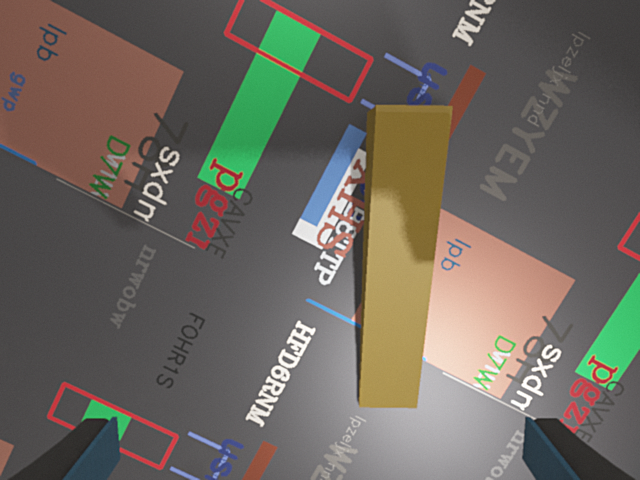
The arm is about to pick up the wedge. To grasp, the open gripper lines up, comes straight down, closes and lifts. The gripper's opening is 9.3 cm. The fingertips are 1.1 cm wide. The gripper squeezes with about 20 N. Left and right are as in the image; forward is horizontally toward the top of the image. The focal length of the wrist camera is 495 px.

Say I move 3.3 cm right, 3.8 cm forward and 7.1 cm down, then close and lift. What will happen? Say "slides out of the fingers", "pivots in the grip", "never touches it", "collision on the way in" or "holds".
holds

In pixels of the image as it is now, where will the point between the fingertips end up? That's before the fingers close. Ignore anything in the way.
(413, 226)

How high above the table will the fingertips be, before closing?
1.0 cm

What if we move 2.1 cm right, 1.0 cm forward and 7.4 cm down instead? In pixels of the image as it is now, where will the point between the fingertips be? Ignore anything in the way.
(377, 299)

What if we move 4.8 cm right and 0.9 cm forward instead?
(530, 400)

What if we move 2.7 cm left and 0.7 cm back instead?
(203, 465)

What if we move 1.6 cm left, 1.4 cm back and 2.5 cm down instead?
(265, 432)
